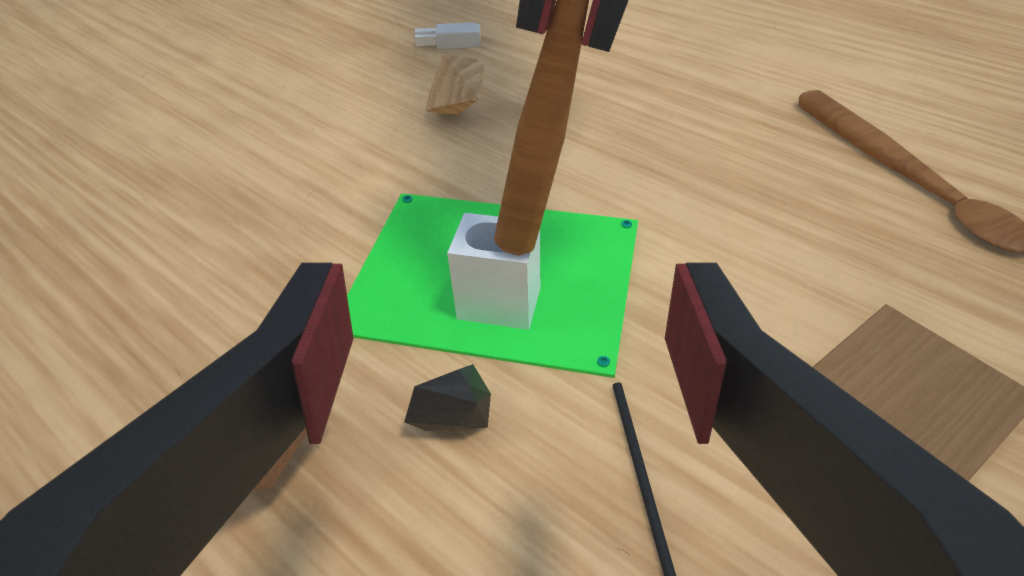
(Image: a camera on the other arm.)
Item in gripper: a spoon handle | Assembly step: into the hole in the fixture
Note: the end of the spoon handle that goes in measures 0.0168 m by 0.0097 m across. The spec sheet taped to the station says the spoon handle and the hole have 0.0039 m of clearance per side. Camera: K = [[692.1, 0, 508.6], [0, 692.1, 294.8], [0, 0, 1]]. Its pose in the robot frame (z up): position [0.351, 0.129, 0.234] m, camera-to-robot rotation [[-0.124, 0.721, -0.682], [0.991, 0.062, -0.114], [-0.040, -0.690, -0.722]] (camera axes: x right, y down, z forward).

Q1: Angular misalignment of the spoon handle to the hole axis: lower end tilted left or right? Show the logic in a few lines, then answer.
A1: Lower end at (512,249)
50 mm back along its center line: (536,150)
If it were straight, that would be at (507,144)
The difference has a component of 28.5 px right
At about 2.85 px/mm, that's 28.5 / 2.85 = 10.0 mm
Its top leans asin(10.0 / 50) = 12° that way, so its lower end points left
Answer: left

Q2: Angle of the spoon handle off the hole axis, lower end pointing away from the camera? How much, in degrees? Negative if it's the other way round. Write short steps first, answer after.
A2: If it were straight, the spoon handle would be seen about 48° from end-on
It's seen about 45° from end-on
Its top leans 48 - 45 = 3° towards the camera, so its lower end points away from the camera
Answer: +3

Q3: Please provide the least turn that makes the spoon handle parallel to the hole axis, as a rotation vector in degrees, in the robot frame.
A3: [12, -2, 0]

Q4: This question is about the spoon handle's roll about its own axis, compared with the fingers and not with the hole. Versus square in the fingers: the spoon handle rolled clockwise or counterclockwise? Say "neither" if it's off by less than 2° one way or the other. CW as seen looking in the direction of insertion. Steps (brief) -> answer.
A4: Across its lower end, its midline runs from (500,245) to (524,252)
Square in the fingers, that would run from (500,245) to (524,252)
So it's rolled about 0°
Answer: neither

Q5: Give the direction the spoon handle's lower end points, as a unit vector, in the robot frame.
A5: [-0.03, -0.21, -0.98]

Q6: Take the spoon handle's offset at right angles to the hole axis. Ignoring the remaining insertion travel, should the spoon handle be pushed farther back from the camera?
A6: Yes.

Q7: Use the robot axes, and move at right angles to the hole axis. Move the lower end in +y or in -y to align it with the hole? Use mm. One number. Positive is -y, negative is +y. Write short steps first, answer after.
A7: Move right ≈ -7.2 mm, along [-0.17, 0.99, 0.00]
Move away from the camera ≈ 9.4 mm, along [-0.99, -0.17, 0.00]
y: -7.2 × 0.99 + 9.4 × -0.17 = -8.7 mm
Answer: +8.7

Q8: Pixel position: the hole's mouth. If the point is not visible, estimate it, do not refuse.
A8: (494,236)

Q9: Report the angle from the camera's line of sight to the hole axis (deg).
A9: 49°

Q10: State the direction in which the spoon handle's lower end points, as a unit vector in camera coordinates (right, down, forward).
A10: [-0.16, 0.64, 0.75]

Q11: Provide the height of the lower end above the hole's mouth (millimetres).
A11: 1.2 mm

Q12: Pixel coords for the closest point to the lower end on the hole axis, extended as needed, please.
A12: (494,234)

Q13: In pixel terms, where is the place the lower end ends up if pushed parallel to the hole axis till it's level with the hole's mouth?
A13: (512,251)
